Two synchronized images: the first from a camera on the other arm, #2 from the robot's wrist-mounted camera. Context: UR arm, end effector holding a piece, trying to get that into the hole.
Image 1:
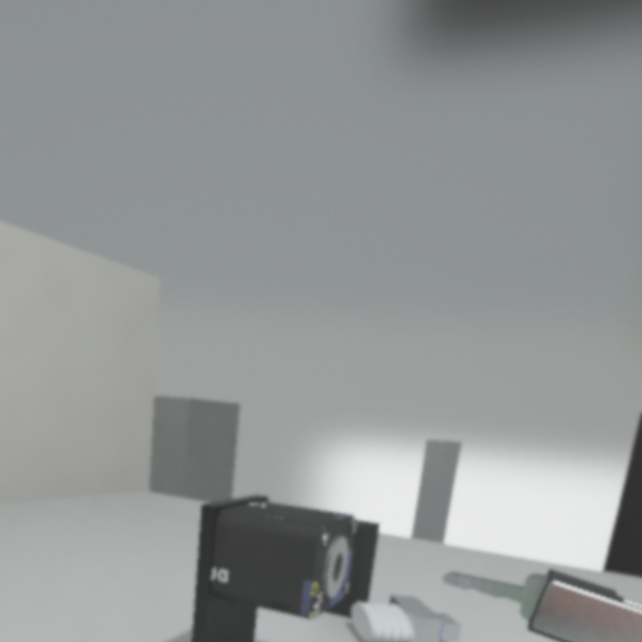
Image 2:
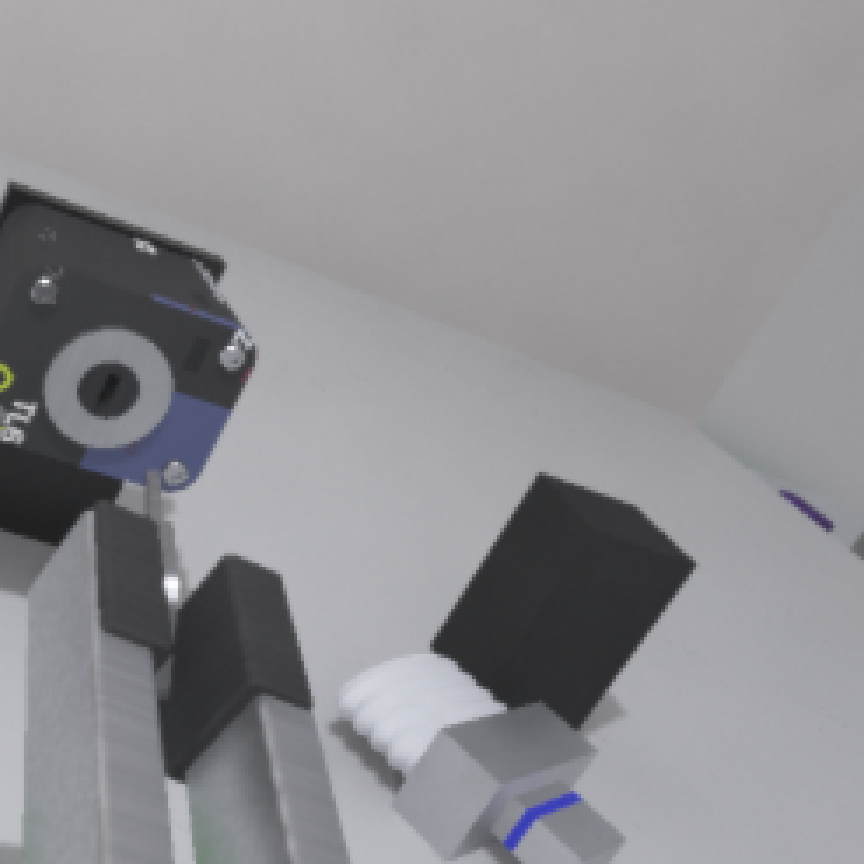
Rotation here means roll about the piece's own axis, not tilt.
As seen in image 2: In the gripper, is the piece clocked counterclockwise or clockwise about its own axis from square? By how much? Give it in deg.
Counterclockwise, 26 deg

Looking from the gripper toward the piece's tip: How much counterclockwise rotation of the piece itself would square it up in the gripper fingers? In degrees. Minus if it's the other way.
-26

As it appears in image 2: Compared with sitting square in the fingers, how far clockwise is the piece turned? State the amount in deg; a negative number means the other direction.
-26
